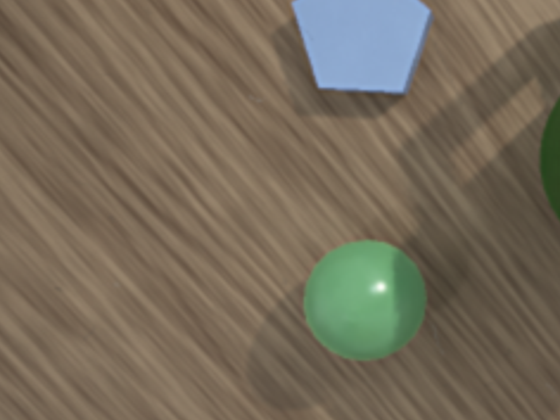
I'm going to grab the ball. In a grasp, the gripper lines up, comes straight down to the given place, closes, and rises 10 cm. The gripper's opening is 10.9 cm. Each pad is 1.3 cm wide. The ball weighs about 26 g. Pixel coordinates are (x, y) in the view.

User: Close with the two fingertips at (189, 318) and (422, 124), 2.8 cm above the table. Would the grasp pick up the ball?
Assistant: No.
